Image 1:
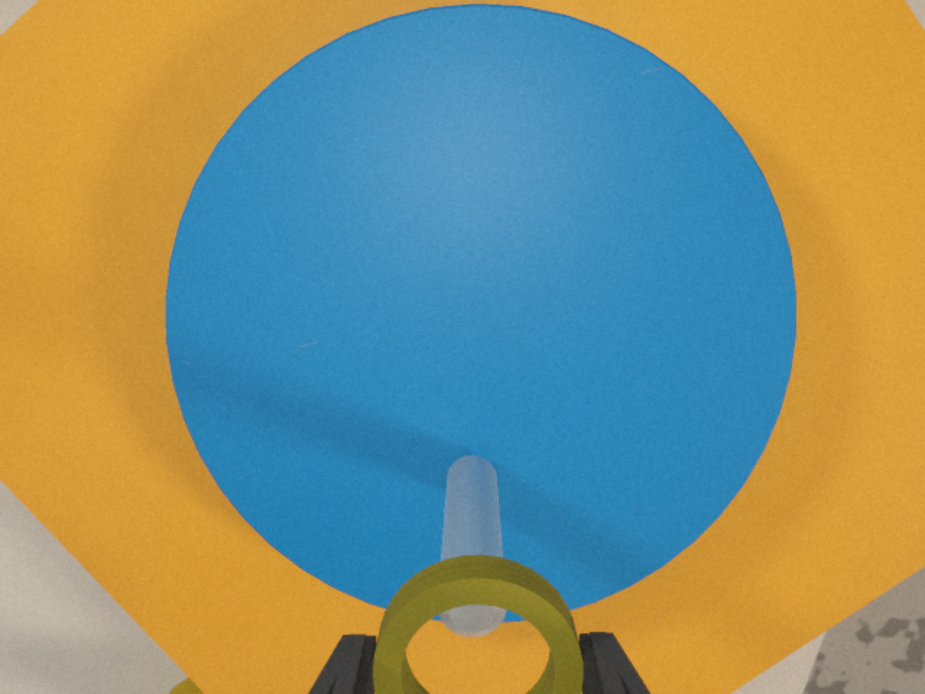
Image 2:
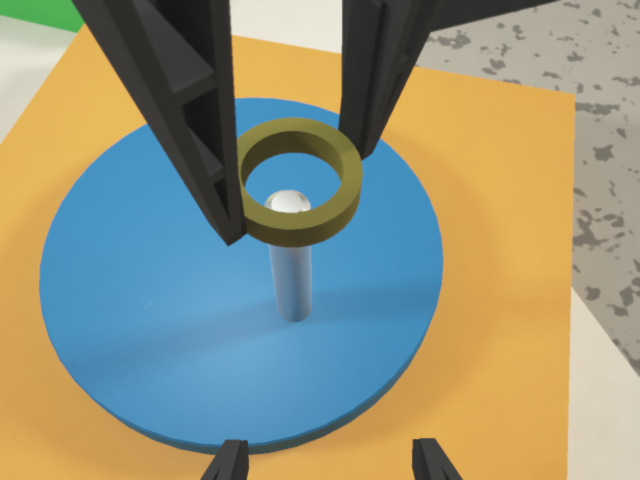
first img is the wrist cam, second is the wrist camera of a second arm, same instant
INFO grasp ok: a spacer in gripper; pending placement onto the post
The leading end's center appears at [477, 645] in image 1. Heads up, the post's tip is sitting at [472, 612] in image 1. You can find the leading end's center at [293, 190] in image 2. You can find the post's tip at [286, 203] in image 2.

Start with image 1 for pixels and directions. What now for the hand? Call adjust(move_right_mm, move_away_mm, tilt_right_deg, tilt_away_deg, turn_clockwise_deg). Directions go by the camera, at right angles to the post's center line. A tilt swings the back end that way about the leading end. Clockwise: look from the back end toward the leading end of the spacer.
adjust(-0.8, -1.8, 0, 0, 0)
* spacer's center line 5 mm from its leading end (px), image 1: [477, 664]
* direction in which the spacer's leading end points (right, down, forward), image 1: [0.01, -0.22, 0.98]
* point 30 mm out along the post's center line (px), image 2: [280, 112]
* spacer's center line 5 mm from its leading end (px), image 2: [292, 176]
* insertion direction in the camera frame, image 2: [-0.01, 0.51, 0.86]
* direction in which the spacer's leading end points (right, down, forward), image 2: [-0.01, 0.51, 0.86]
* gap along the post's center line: 6.4 mm
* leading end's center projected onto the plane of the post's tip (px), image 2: [294, 207]
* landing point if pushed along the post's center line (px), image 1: [477, 622]
